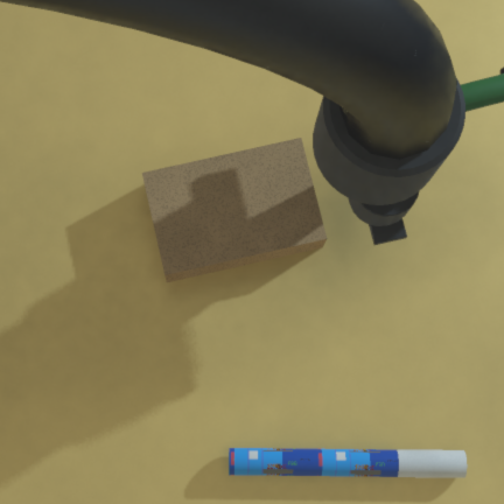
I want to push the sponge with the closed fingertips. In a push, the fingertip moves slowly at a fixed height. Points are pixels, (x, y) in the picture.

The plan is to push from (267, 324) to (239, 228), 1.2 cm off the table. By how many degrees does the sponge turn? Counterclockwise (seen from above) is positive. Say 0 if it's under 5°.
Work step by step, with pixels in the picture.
In the picture, it goes mostly up.
The center of mass is at (233, 210).
The push's line passes through the center of mass.
Pushing up, through the center of mass, slides it with almost no turn.
Answer: 0
